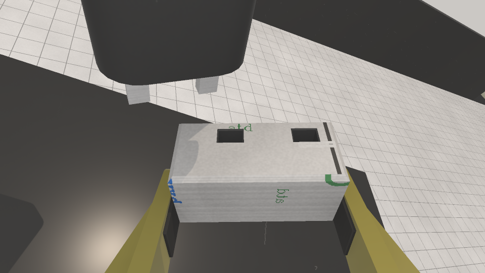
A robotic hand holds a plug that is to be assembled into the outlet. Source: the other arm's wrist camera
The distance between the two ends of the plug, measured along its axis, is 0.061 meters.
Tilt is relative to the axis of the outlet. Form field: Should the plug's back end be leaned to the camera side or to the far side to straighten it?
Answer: The back end should be leaned 5° to the far side.
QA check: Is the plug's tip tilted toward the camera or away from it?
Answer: The tip is tilted 5° away from the camera.
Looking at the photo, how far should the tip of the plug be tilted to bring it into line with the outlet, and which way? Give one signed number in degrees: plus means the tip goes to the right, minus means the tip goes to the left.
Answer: 10°
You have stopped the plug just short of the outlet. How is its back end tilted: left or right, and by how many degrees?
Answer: Right, 10°
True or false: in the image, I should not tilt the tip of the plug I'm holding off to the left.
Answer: True
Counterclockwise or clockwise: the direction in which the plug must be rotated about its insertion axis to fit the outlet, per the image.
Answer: clockwise
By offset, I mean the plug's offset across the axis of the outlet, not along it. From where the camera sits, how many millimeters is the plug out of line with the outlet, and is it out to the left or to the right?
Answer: 28 mm, to the left
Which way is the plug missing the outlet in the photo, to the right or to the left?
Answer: It's missing it to the left.
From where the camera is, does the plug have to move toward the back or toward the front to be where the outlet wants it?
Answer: front
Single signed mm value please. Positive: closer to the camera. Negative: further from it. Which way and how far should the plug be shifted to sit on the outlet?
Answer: 19
